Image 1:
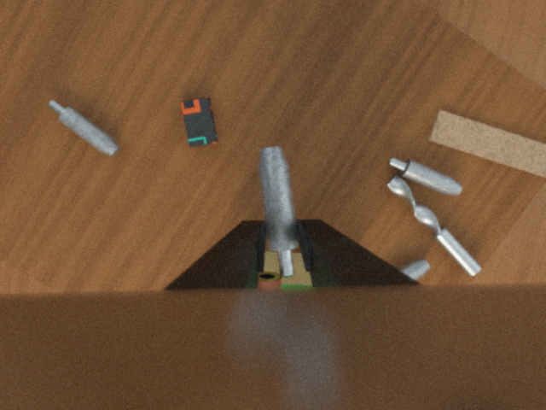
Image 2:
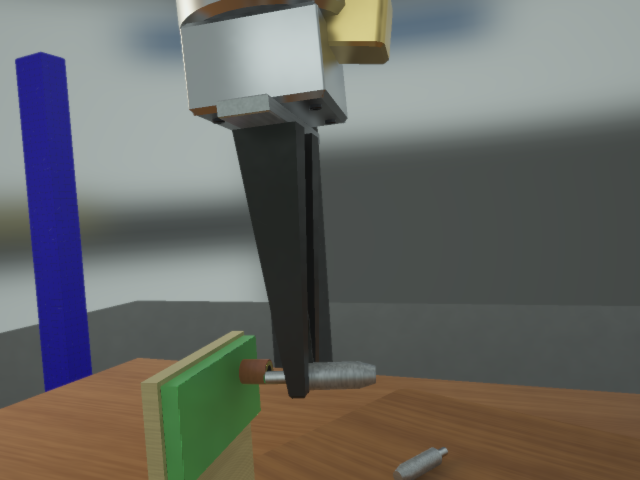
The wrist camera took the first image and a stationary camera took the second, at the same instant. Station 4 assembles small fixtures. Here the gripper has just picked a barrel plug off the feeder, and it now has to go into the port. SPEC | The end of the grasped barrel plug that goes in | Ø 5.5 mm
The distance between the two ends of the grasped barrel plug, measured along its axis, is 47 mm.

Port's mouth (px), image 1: [267, 276]
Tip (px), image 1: [287, 275]
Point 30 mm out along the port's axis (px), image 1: [270, 195]
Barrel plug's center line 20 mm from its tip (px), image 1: [280, 222]
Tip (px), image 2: [264, 378]
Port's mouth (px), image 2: [269, 371]
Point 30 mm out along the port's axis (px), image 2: [335, 372]
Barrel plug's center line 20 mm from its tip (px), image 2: [311, 376]
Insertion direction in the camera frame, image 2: [-0.97, 0.05, 0.25]
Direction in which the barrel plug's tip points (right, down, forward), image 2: [-1.00, 0.05, 0.07]
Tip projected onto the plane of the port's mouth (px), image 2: [263, 377]
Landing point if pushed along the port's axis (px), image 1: [287, 276]
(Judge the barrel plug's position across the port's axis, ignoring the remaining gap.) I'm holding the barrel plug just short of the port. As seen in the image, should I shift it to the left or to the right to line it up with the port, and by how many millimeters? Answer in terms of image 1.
To the left, 7.5 mm
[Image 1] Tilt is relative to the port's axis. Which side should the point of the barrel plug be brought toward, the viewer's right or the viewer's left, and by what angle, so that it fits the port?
The viewer's left, 10°
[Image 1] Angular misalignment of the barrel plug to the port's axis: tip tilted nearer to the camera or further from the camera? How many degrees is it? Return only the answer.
0°
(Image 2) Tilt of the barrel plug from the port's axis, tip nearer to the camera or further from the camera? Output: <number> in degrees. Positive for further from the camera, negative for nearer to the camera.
-10
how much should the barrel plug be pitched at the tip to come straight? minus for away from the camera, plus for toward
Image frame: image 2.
-10°
